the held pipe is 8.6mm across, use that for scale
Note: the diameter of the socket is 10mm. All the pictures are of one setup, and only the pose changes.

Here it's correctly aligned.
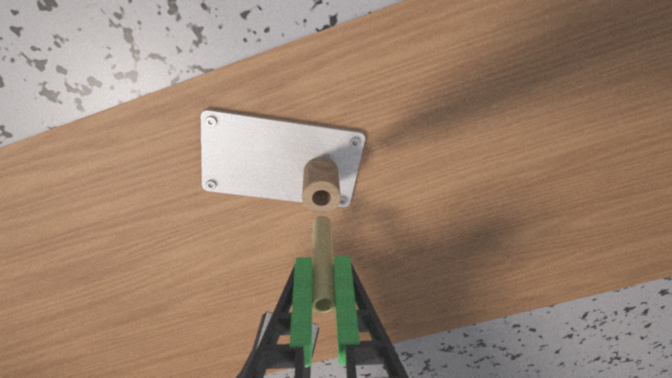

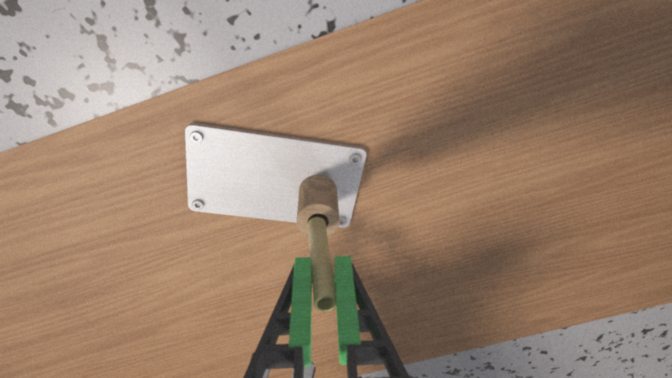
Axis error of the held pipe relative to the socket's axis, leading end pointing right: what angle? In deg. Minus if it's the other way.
-4
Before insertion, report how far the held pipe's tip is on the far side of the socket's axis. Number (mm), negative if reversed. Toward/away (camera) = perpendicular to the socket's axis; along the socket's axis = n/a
+1.2
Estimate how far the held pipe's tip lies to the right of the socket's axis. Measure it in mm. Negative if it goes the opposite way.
-0.8
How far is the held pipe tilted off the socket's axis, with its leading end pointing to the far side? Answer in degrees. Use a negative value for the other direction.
+2
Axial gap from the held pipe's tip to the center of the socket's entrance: 0.5 mm

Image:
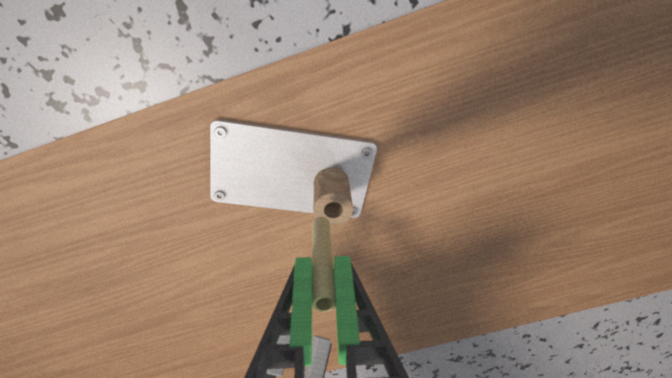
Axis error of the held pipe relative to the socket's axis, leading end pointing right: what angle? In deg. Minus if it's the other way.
-1
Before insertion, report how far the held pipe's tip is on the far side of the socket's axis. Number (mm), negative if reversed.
-2.7
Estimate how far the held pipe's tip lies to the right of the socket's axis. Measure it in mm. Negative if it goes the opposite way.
-6.4
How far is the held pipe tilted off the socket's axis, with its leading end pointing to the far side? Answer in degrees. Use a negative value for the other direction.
+1
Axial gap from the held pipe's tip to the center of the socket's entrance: 14.7 mm

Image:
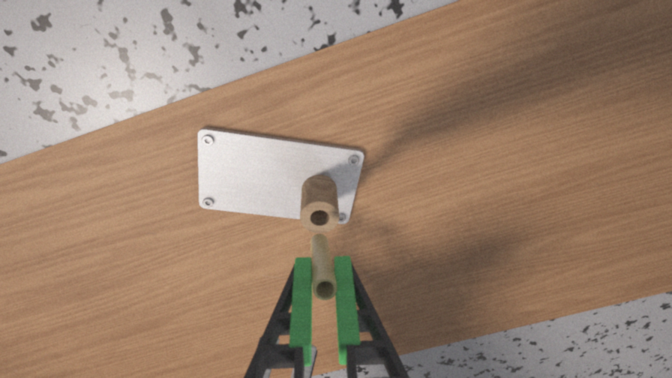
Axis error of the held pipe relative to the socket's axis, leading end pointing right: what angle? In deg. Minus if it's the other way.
-2
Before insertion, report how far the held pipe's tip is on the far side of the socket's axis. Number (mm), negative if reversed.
+2.5
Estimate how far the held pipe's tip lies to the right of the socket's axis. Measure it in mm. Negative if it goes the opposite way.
-0.4
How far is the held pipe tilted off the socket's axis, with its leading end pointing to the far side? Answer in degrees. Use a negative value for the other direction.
+20
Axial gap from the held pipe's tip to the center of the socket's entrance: 15.8 mm

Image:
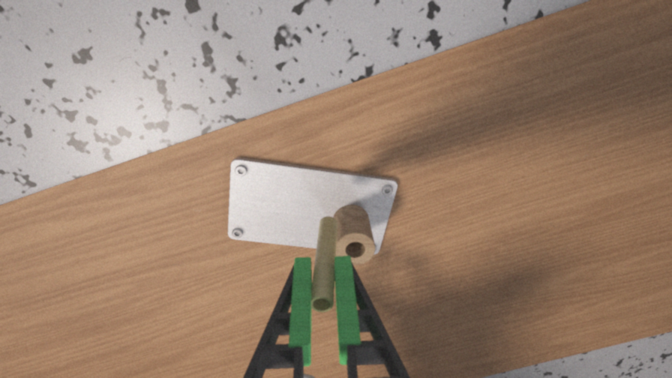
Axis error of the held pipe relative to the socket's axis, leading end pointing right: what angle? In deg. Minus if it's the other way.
+5
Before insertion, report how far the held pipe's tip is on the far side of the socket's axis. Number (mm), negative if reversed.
-18.5
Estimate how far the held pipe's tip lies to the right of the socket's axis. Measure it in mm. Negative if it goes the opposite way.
-11.6
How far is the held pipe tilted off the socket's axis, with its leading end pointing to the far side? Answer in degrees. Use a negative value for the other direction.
-2
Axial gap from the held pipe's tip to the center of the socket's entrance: 2.0 mm

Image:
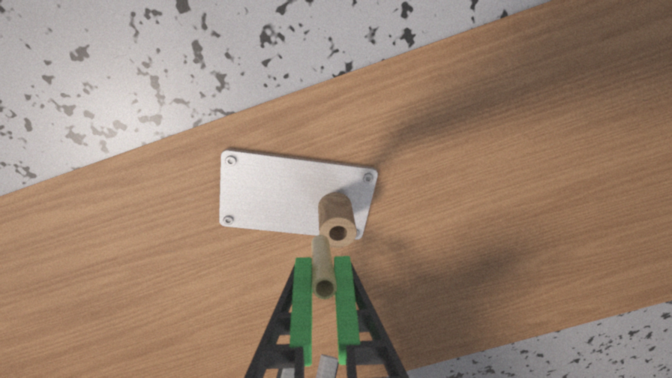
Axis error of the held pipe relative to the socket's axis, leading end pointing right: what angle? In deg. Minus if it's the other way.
-2
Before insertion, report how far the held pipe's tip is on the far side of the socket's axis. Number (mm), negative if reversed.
-9.0
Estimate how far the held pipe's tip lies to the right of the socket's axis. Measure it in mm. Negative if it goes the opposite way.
-9.4
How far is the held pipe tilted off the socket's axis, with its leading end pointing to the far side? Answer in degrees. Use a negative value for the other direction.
+18
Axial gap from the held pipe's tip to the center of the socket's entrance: 19.0 mm
